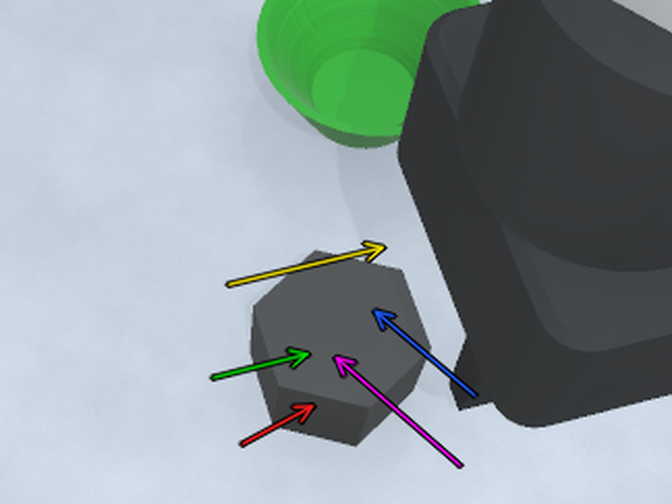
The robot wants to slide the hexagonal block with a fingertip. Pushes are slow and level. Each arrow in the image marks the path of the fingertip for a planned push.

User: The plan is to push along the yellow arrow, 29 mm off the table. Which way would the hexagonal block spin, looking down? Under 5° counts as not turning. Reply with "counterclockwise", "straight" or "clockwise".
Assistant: clockwise
